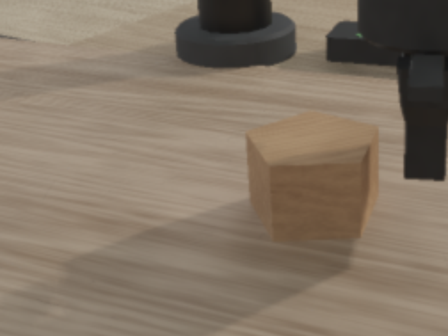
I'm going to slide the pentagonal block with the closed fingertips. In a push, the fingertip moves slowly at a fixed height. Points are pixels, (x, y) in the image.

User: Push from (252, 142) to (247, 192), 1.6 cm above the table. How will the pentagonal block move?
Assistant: It slides, and turns counterclockwise by about 40° (seen from above).
